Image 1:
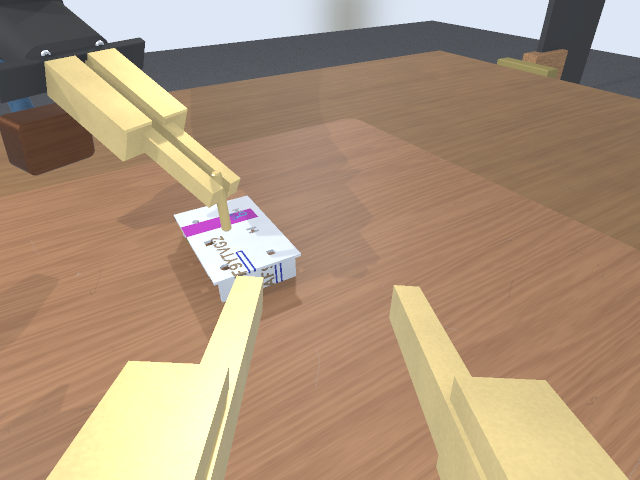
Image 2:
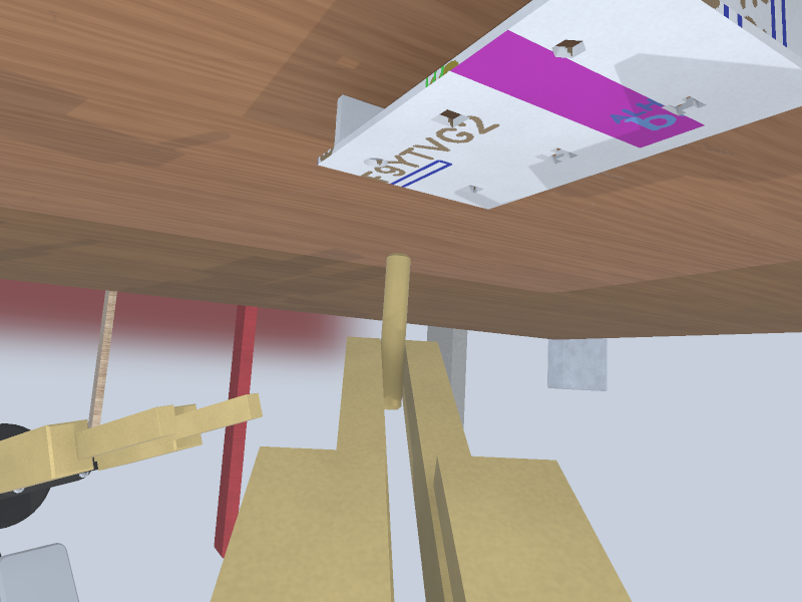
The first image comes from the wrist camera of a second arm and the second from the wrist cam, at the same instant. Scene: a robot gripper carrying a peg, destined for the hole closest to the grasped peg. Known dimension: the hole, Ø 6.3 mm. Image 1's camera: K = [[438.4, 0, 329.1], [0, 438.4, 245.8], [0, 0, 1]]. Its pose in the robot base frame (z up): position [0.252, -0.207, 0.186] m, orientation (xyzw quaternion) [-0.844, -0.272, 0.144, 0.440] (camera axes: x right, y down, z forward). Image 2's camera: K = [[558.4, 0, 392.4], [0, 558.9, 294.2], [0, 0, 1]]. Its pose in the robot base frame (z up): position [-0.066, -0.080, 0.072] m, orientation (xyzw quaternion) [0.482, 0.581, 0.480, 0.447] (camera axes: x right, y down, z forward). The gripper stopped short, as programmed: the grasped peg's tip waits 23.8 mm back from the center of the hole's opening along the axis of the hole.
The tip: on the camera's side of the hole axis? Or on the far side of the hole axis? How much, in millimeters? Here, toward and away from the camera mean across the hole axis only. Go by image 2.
0.5 mm to the camera's side
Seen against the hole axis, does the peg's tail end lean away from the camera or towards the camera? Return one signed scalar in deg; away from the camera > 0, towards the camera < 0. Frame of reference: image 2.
-1.4
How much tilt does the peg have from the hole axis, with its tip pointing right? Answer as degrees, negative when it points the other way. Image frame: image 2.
0.6
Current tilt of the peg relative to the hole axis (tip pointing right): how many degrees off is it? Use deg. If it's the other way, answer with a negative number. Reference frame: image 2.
0.6
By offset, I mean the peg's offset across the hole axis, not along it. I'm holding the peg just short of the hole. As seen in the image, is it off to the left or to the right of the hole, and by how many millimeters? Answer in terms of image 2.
To the right, 7.3 mm
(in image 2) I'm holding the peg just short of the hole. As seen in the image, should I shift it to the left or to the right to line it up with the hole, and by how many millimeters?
To the left, 7.3 mm
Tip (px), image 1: (226, 229)
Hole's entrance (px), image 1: (225, 267)
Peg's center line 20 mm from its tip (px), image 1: (221, 200)
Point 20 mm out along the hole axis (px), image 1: (220, 240)
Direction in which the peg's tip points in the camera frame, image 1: [0.03, 0.82, 0.57]
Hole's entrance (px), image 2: (375, 162)
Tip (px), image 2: (398, 255)
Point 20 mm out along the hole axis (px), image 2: (370, 238)
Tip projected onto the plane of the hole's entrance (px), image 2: (404, 163)
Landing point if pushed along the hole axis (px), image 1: (232, 260)
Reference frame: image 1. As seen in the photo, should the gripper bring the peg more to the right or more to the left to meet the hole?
It should bring it more to the left.
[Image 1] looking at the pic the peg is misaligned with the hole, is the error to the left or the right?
to the right
